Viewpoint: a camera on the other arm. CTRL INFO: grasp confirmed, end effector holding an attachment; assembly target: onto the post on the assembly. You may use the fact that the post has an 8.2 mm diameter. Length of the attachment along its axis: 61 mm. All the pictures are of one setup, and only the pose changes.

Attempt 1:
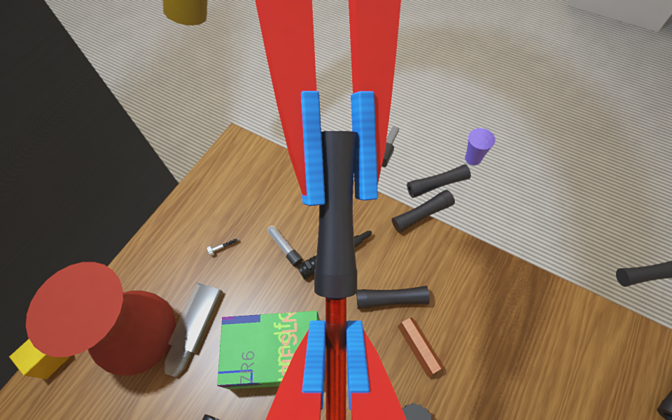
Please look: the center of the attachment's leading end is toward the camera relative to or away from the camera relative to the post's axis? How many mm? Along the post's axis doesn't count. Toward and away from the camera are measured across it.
0.0 mm
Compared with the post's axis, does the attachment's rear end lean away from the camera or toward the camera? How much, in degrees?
0°
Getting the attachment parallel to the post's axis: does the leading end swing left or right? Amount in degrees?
0°
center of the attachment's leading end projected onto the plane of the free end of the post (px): (335, 297)

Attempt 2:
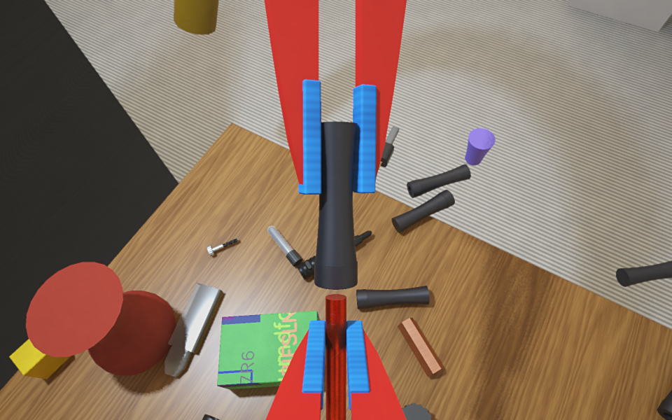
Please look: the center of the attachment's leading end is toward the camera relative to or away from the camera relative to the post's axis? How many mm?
0.0 mm
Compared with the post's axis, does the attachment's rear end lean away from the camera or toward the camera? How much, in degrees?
0°
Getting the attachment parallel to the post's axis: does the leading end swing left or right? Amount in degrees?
0°
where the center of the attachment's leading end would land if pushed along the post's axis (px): (335, 297)

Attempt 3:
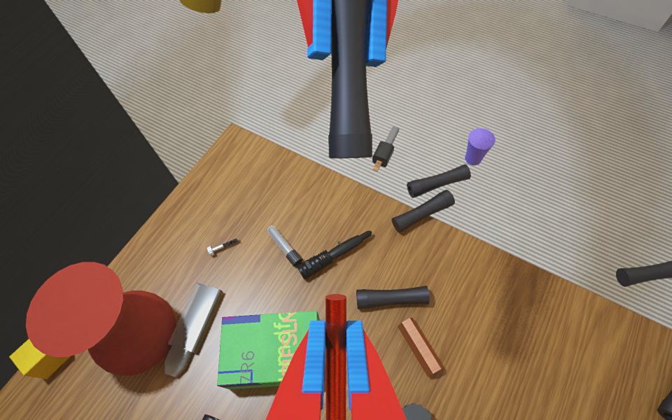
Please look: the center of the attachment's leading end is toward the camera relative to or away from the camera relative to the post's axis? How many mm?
away, 2.4 mm
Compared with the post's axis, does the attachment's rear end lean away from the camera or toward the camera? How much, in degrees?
toward, 3°
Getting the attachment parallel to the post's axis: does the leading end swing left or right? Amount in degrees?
left, 1°
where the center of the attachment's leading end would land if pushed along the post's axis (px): (350, 295)

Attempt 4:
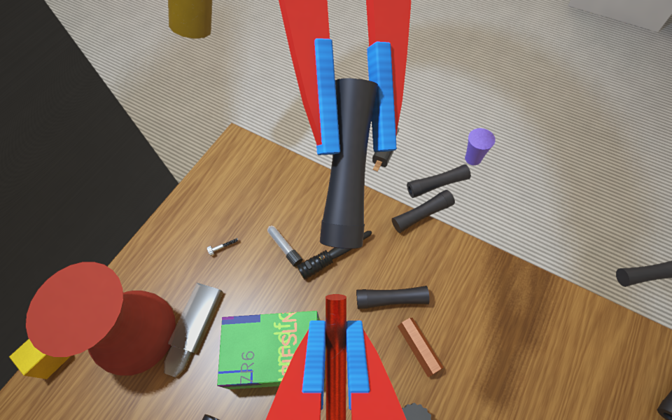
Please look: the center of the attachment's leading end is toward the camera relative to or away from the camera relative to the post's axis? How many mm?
away, 1.2 mm
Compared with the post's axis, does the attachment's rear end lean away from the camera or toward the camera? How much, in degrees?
toward, 1°
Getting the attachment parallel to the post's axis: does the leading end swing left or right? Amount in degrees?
right, 5°
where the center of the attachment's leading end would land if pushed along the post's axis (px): (341, 296)

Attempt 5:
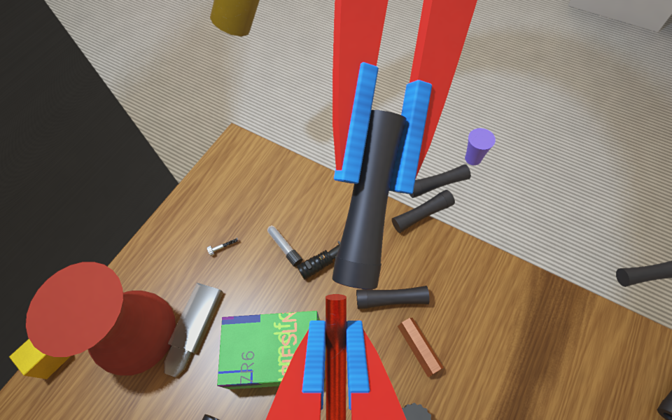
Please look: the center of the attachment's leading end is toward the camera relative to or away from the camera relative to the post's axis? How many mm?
toward, 10.6 mm
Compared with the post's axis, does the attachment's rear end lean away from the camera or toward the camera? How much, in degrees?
away, 4°
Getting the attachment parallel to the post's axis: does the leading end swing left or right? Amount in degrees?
right, 10°
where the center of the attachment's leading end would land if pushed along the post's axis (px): (354, 306)

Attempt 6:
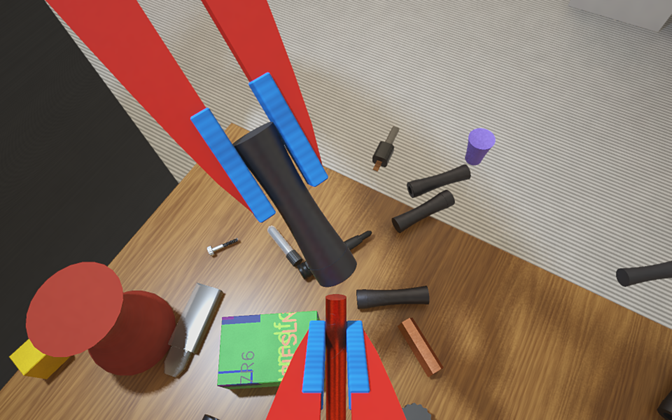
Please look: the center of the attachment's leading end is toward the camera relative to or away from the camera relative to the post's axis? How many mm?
toward, 1.3 mm
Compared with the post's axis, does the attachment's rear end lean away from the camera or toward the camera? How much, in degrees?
toward, 19°
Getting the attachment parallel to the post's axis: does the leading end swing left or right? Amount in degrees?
left, 28°
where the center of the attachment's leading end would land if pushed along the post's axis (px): (337, 298)

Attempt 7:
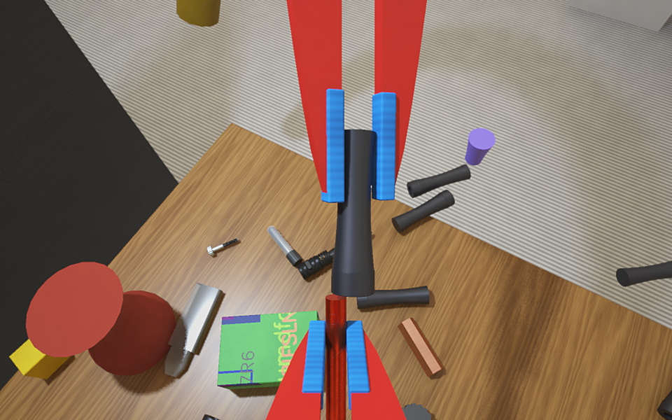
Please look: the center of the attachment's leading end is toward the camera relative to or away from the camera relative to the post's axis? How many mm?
toward, 2.2 mm
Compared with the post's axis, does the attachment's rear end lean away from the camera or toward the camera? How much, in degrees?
away, 5°
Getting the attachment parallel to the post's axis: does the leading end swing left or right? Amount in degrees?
right, 1°
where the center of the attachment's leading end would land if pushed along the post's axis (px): (352, 299)

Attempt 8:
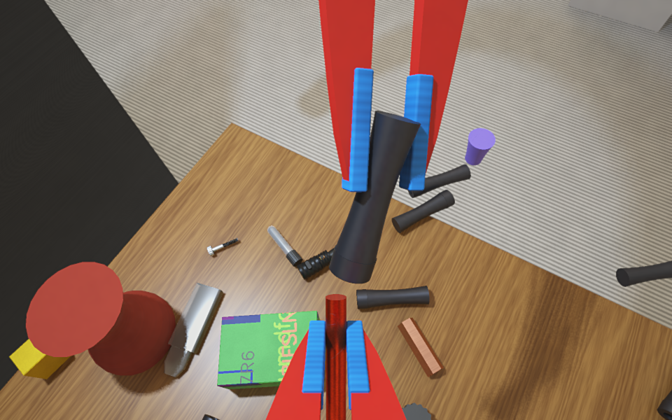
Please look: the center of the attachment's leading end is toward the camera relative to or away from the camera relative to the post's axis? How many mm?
toward, 0.1 mm
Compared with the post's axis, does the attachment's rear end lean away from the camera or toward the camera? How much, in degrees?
toward, 14°
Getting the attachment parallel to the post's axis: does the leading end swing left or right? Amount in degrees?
right, 15°
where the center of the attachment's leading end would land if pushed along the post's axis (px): (349, 297)
